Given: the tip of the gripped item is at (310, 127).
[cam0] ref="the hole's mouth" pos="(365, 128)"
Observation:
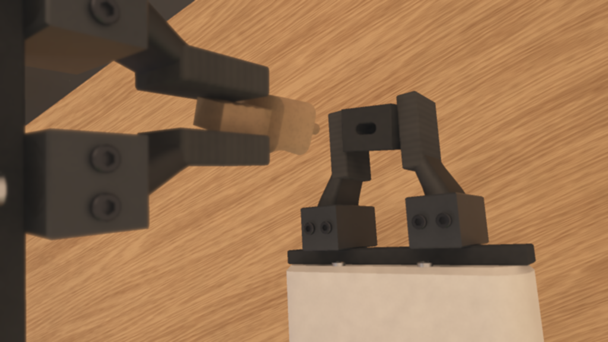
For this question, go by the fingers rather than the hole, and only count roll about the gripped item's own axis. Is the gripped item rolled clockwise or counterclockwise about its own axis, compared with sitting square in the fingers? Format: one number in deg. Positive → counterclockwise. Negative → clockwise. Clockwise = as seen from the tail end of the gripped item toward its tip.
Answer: -16

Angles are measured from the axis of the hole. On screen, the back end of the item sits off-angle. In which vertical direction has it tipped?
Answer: Up

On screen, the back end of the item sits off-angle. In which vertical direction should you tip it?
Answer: Down

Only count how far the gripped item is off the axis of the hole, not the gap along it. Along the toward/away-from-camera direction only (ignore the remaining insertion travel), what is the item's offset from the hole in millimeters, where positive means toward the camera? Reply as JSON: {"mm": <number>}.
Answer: {"mm": -6.2}

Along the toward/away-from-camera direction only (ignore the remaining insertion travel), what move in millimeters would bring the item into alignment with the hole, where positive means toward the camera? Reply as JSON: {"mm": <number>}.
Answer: {"mm": 6.2}

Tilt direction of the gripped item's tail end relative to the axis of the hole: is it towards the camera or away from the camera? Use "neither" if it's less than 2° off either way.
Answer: neither

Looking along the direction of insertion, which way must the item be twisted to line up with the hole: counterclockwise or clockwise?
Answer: counterclockwise

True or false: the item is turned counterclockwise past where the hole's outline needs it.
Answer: False
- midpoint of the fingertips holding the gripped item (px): (245, 118)
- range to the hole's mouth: 15.5 cm
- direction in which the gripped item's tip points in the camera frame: [0.64, 0.00, 0.77]
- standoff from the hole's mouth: 25.0 mm
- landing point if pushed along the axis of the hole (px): (350, 129)
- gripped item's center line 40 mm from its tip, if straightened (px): (215, 123)
